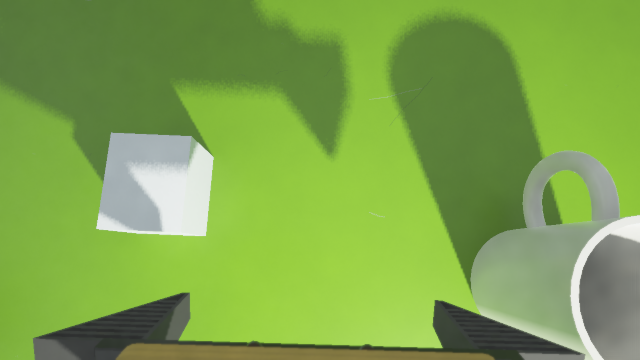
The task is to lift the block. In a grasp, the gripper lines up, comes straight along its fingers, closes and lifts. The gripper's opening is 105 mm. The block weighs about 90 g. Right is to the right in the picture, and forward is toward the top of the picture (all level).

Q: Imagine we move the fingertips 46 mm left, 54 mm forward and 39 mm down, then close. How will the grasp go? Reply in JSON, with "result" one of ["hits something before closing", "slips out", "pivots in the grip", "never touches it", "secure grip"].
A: {"result": "hits something before closing"}

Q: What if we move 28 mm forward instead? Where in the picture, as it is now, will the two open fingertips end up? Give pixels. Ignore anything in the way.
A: (194, 238) and (430, 246)

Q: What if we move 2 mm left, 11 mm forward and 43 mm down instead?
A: (212, 273) and (403, 279)

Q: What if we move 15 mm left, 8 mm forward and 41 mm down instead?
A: (187, 279) and (381, 285)

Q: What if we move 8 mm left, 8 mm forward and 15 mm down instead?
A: (185, 282) and (406, 289)

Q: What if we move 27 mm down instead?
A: (207, 297) and (416, 304)

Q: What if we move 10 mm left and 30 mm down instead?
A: (188, 297) and (394, 303)

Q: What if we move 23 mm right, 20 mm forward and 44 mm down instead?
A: (260, 257) and (448, 262)
